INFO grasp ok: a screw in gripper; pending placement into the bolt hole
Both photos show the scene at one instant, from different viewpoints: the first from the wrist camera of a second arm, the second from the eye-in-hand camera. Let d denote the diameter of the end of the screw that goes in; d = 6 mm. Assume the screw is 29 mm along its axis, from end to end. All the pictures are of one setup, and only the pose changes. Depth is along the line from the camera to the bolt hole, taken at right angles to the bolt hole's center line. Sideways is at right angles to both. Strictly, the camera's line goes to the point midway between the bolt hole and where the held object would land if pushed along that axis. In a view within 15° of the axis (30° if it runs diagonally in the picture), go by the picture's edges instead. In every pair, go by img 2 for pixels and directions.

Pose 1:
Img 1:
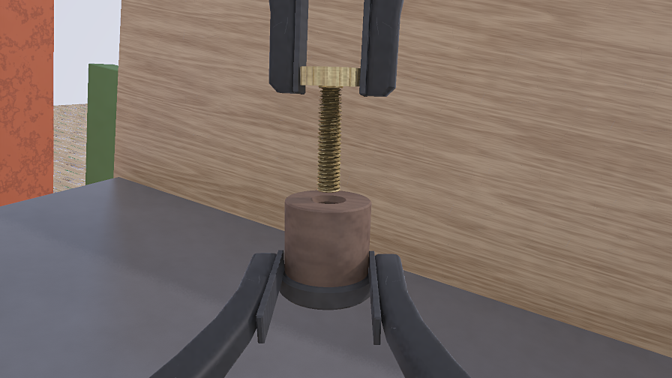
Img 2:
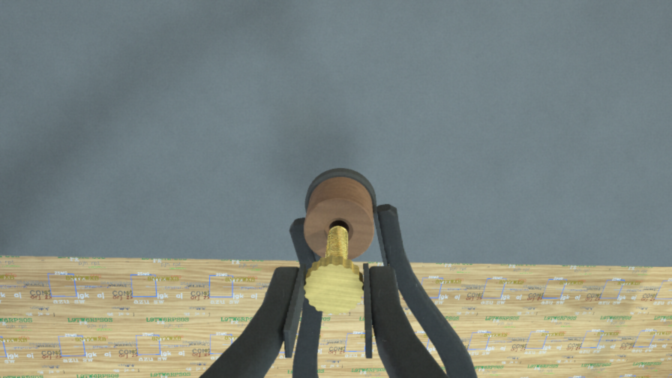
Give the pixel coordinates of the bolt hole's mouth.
[338, 231]
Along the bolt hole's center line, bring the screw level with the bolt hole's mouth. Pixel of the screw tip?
[338, 231]
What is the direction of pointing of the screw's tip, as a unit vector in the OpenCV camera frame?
[0.04, -0.38, 0.92]
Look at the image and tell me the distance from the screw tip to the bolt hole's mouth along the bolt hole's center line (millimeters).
2.3 mm

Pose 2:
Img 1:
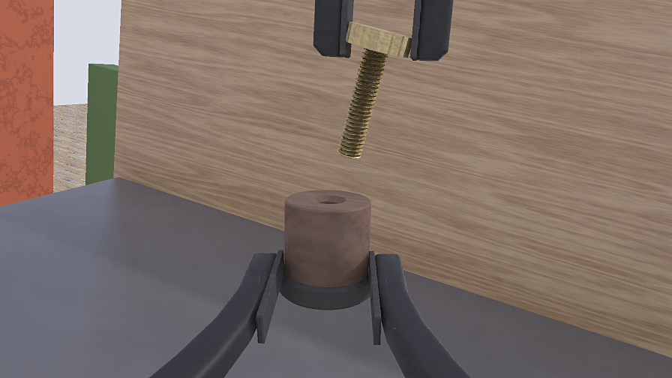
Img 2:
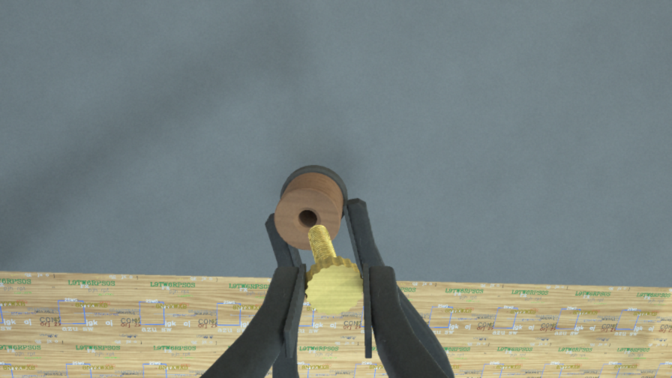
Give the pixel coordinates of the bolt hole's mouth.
[307, 220]
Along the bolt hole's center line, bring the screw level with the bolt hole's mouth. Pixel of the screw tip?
[321, 219]
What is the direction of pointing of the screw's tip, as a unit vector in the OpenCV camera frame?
[-0.18, -0.40, 0.90]
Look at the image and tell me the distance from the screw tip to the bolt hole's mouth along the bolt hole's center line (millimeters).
11.3 mm

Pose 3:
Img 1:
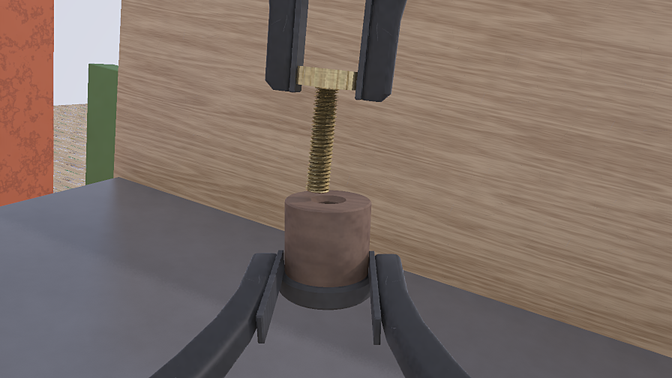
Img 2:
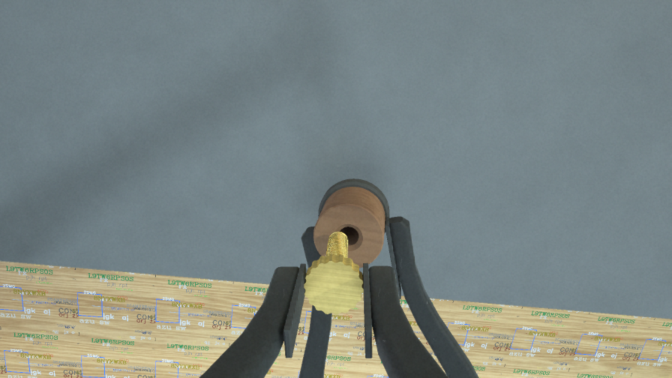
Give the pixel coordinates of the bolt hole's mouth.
[348, 237]
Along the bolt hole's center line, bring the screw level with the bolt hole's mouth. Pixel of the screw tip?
[338, 237]
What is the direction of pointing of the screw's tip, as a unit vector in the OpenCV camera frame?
[0.04, -0.30, 0.95]
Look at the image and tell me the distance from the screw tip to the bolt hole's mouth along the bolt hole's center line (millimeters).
2.1 mm

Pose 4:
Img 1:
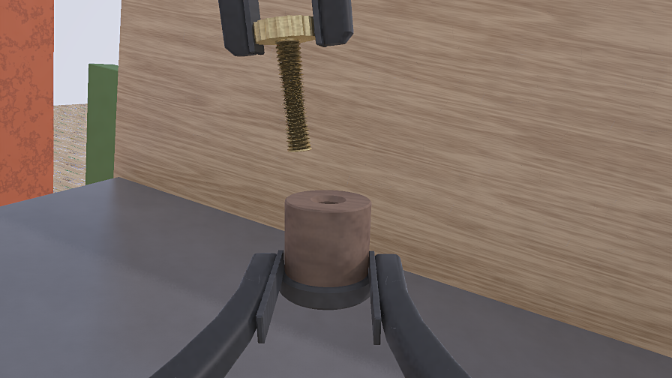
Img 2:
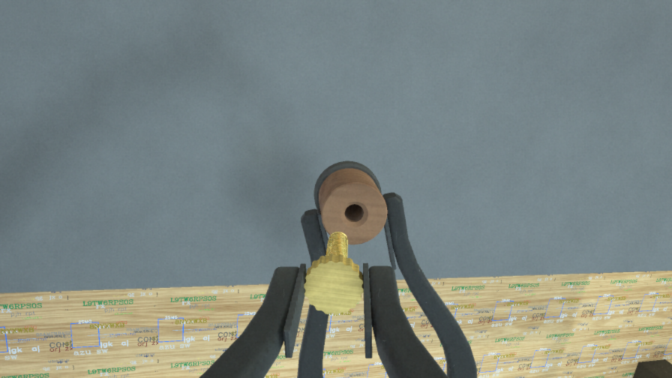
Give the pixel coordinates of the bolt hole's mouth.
[354, 214]
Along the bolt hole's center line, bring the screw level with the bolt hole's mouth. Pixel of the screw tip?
[334, 225]
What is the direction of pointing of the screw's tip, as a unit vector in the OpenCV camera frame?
[0.04, -0.30, 0.95]
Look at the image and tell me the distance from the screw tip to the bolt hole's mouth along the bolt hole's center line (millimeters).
12.2 mm

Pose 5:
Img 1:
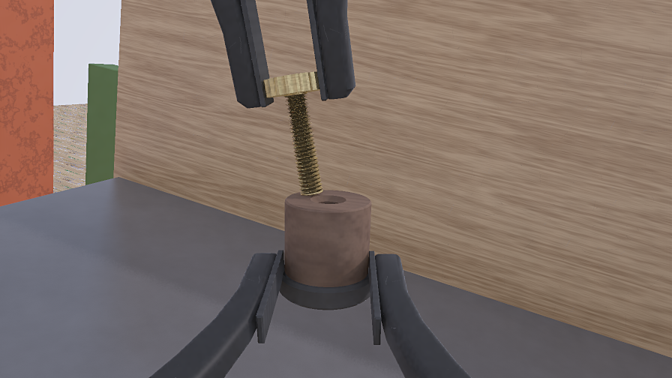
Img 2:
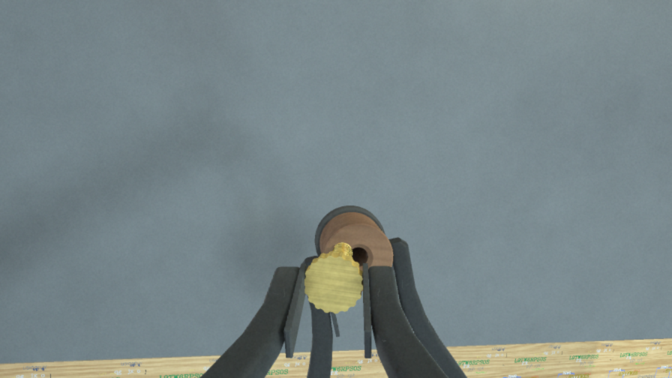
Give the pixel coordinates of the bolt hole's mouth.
[358, 258]
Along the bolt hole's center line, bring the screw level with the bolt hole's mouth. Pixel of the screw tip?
[342, 251]
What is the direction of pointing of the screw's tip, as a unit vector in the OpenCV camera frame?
[0.09, -0.15, 0.98]
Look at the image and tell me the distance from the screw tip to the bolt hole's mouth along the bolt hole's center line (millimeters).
0.6 mm

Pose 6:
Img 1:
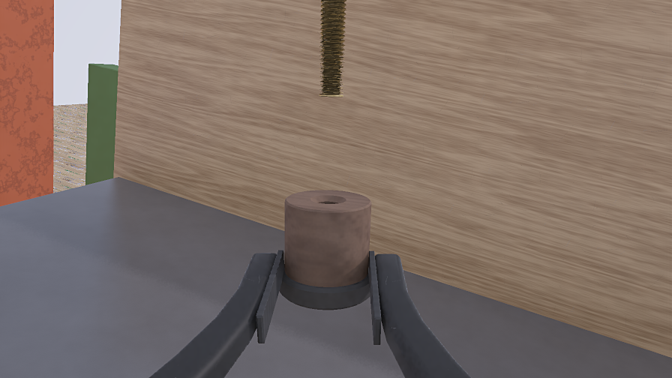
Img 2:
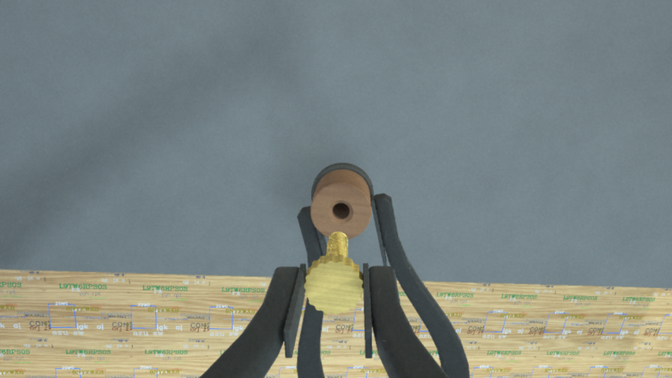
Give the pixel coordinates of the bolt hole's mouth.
[340, 212]
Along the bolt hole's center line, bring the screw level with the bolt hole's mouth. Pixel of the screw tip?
[340, 212]
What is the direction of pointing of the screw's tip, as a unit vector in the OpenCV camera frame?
[0.04, -0.30, 0.95]
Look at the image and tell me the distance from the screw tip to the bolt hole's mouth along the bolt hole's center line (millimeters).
24.8 mm
